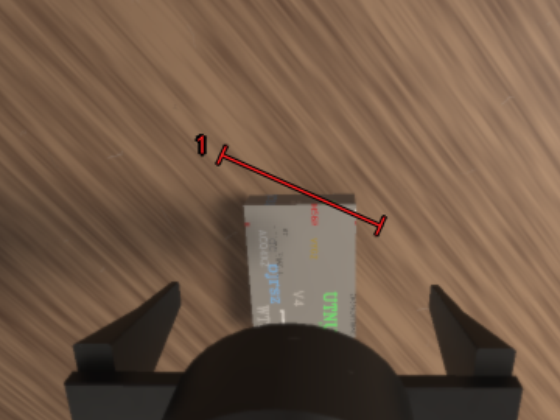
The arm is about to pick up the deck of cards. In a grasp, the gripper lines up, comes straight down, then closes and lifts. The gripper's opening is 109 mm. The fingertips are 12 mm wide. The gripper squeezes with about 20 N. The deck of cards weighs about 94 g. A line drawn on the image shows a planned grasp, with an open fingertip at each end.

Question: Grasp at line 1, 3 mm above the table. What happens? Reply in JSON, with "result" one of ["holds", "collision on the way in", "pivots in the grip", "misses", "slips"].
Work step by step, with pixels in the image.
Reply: Open fingertips: [221, 155] and [380, 225]
Way in: clear.
The fingers overlap it by 16 mm from their tips.
They meet a corner or a slope.
That's too steep for friction to hold.
Answer: {"result": "slips"}
